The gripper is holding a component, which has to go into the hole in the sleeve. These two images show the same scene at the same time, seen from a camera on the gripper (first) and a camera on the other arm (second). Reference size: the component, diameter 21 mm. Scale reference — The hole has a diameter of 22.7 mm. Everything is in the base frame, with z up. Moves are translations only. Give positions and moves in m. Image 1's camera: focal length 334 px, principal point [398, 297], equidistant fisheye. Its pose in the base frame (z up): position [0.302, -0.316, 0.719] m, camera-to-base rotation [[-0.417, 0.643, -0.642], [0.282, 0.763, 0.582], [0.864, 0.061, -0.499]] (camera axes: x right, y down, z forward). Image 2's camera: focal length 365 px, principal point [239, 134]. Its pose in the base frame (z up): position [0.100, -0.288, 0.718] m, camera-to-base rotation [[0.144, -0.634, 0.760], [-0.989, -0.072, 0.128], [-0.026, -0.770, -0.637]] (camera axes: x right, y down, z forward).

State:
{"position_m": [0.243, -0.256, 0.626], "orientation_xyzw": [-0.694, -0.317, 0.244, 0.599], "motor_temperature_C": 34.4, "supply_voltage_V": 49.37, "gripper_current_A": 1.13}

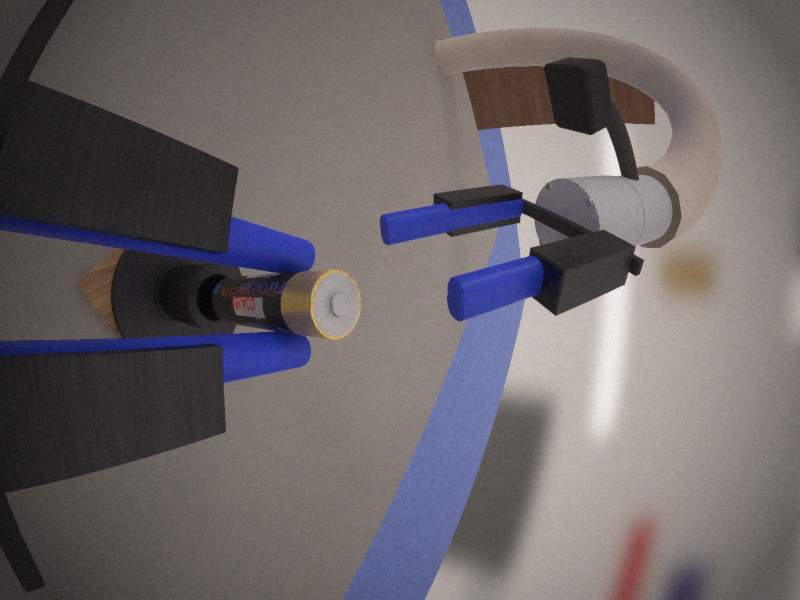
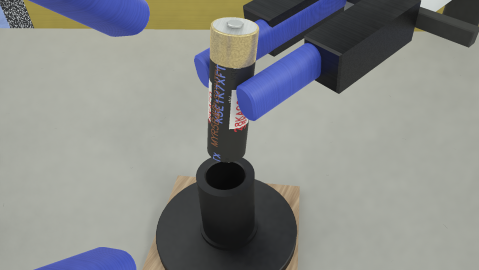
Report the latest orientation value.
[-0.694, -0.317, 0.244, 0.599]
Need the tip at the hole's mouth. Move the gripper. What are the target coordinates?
[0.242, -0.255, 0.608]
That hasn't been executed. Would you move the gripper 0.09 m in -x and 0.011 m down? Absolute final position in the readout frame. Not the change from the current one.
[0.153, -0.256, 0.615]
